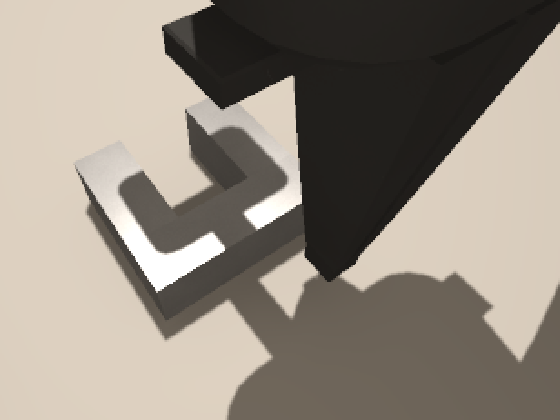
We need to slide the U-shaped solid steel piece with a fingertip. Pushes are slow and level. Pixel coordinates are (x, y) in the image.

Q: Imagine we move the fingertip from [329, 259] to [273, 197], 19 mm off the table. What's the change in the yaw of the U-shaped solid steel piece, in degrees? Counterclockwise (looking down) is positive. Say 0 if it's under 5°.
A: 14
